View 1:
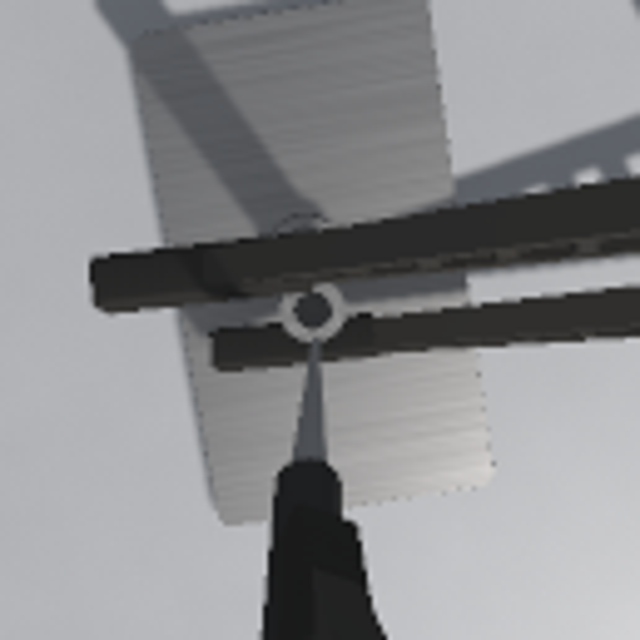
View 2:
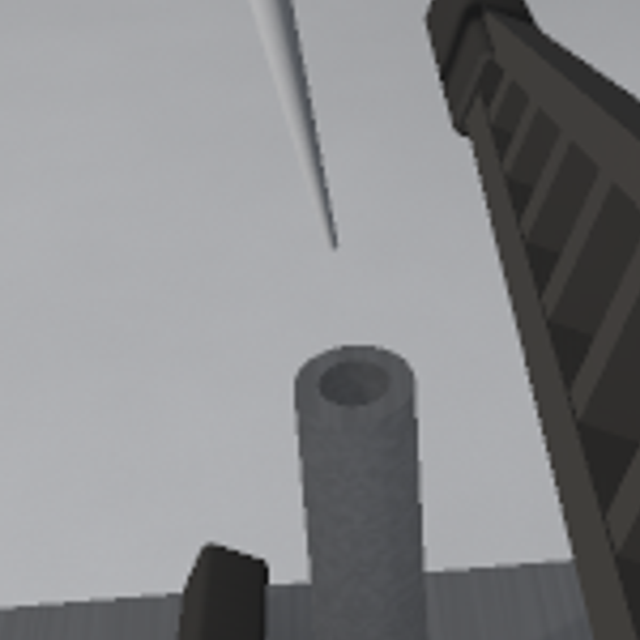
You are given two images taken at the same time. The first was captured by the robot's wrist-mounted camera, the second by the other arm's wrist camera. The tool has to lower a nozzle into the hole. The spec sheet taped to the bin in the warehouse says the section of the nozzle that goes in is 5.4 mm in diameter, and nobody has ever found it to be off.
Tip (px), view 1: [315, 340]
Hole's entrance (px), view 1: [313, 310]
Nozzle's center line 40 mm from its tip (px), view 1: [309, 468]
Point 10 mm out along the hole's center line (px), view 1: [315, 326]
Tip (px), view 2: [332, 247]
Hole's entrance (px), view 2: [354, 382]
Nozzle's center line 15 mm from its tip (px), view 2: [292, 87]
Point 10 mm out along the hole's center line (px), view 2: [347, 288]
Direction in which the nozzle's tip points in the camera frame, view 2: [0.21, 0.92, 0.33]
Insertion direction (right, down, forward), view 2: [0.05, 0.91, 0.40]
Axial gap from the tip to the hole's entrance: 14 mm
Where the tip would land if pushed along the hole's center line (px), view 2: [341, 382]
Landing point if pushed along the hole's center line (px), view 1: [312, 317]
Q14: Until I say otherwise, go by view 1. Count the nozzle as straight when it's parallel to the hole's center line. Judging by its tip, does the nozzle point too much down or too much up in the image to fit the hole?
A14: up
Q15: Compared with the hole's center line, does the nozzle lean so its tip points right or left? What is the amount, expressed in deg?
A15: Right, 3 degrees
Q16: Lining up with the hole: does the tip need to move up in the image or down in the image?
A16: Up
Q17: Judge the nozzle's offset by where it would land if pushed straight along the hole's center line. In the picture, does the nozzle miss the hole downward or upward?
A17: It misses downward in the picture.
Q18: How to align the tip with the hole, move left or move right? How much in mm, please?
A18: 0 mm
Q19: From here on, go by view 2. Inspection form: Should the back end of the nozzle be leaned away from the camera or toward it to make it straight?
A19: The back end should be leaned 5° toward the camera.
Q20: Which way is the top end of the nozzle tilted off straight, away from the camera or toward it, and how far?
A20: Away from the camera, 5 degrees
